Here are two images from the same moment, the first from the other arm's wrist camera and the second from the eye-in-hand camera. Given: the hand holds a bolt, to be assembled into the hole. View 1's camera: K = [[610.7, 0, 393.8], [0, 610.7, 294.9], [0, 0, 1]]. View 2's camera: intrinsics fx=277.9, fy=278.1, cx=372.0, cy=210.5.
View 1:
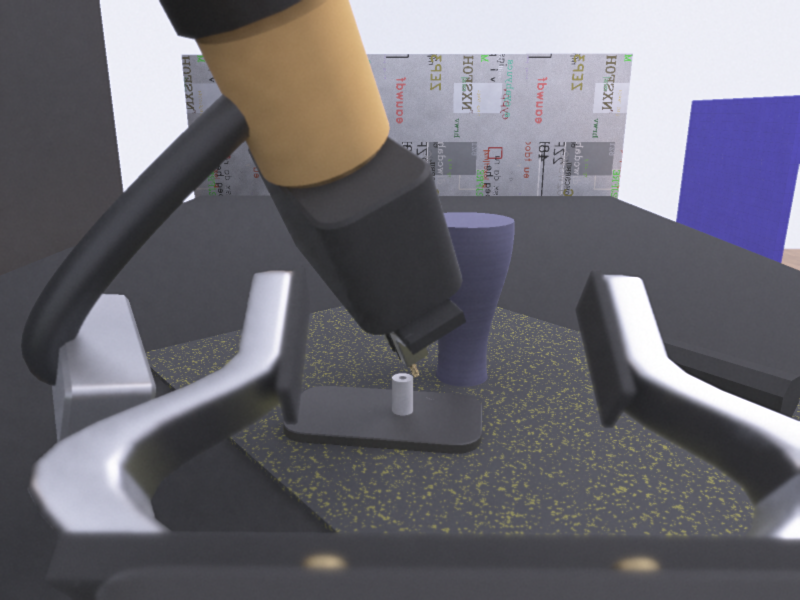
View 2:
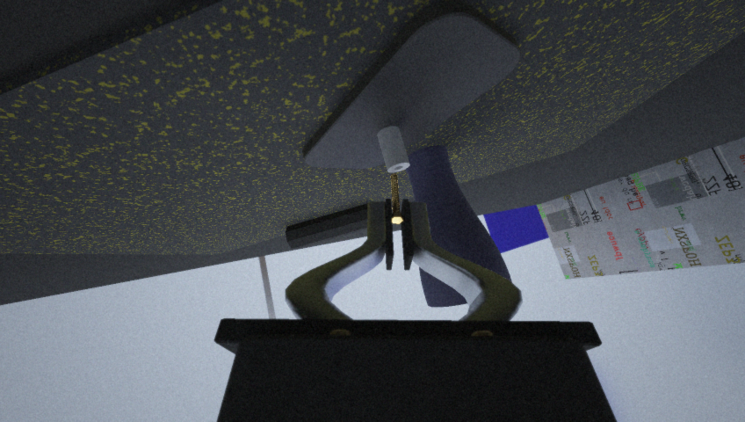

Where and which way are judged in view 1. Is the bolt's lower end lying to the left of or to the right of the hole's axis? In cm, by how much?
0.6 cm right
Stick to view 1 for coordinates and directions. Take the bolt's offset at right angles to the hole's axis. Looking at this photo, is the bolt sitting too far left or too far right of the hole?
It's sitting too far right.
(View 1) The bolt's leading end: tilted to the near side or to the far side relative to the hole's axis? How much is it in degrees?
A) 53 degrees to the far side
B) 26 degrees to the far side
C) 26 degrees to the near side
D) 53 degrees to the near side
B
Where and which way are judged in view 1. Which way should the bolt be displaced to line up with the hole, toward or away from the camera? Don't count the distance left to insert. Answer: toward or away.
toward
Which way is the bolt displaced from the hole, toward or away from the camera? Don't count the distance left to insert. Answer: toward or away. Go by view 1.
away
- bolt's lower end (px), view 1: (416, 374)
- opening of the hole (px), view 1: (402, 377)
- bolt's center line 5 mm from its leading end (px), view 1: (413, 367)
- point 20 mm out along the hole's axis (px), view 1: (402, 336)
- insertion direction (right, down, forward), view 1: [0.00, 0.96, 0.28]
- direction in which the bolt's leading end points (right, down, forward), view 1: [0.28, 0.71, 0.65]
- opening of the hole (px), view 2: (398, 167)
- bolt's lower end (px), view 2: (394, 175)
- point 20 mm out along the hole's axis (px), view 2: (412, 213)
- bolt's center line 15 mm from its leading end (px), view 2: (395, 201)
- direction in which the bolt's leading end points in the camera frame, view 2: [0.00, -0.78, 0.62]
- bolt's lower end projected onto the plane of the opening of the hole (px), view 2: (393, 173)
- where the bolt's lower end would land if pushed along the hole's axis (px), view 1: (416, 376)
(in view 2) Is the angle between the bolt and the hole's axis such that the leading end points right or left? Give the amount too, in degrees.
8 degrees right
